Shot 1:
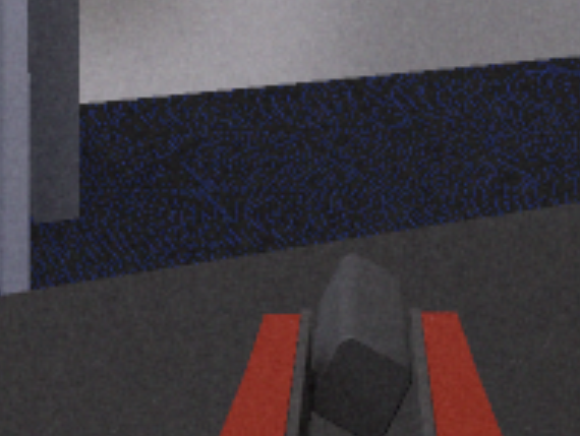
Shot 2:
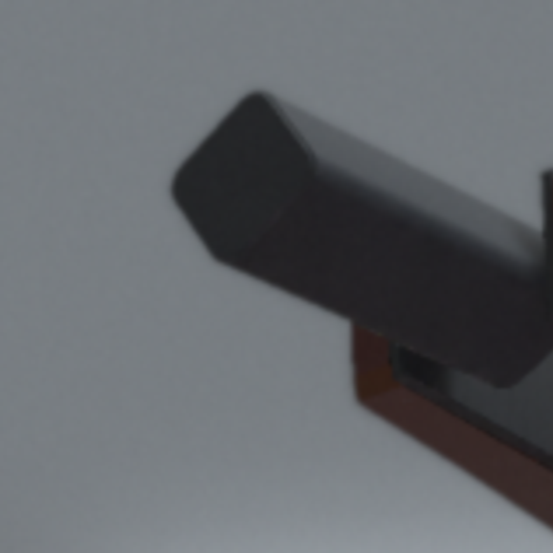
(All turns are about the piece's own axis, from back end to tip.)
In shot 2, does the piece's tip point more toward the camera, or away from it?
Toward
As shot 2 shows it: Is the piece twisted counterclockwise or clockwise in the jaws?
Counterclockwise
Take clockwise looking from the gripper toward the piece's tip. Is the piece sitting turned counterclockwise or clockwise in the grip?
Clockwise
